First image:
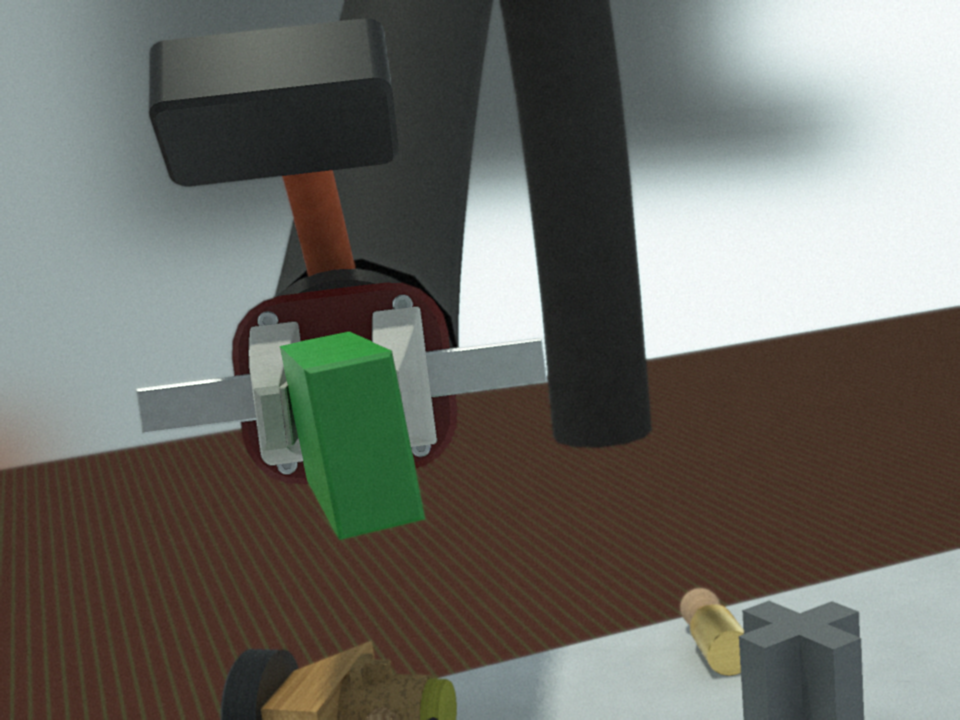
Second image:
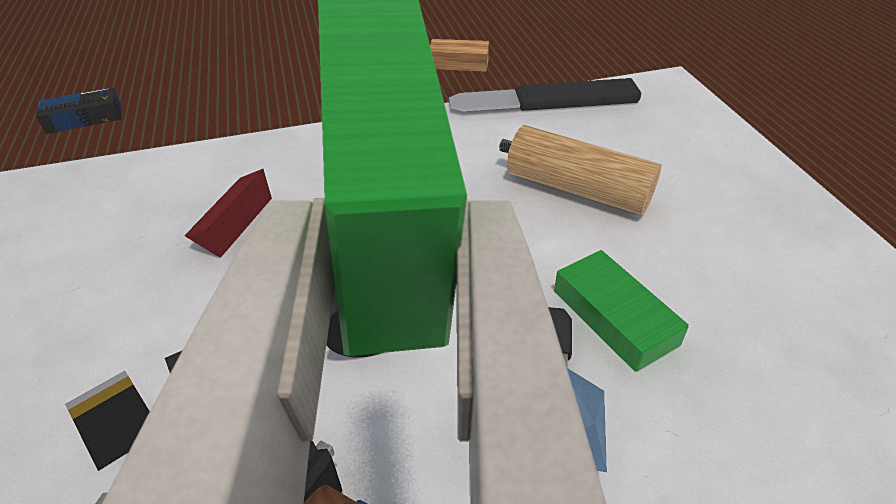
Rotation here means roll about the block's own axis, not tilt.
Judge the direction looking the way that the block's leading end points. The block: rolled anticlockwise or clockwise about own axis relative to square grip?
clockwise

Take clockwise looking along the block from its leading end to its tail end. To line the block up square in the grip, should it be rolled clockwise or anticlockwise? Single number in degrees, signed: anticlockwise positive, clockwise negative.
-4
